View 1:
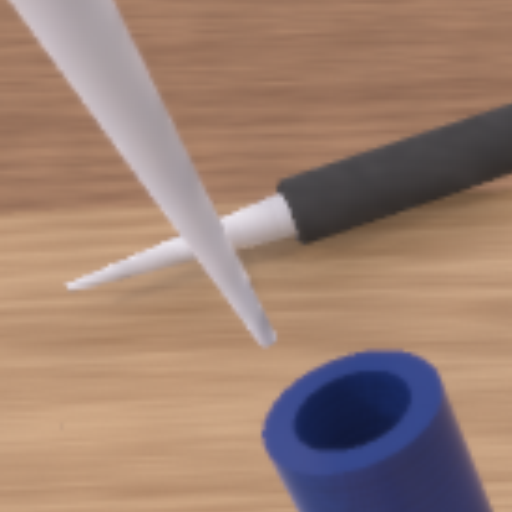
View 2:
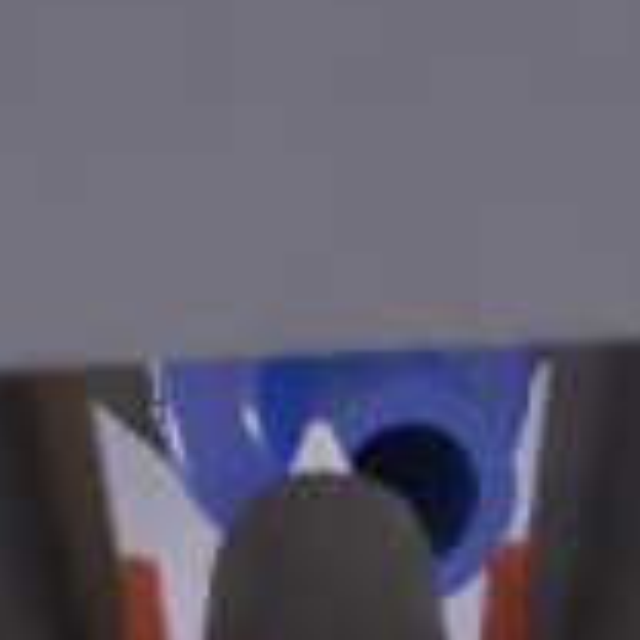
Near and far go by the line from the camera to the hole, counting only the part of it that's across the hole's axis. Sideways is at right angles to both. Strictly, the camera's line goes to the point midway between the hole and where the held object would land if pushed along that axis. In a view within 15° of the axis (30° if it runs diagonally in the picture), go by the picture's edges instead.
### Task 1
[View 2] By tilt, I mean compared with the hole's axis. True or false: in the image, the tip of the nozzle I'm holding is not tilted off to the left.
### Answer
True
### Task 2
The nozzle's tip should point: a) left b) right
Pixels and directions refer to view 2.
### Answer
a
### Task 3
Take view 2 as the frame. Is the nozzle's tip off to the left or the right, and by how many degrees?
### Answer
The right, 5°
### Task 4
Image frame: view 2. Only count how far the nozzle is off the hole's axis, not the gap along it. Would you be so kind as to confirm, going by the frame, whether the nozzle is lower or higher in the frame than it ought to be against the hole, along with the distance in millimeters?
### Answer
Higher, 6.6 mm
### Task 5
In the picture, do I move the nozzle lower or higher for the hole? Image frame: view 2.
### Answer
Move it lower in the picture.
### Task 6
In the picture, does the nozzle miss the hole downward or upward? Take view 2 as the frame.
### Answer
It misses upward in the picture.
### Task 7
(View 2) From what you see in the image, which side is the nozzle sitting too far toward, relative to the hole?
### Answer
The left
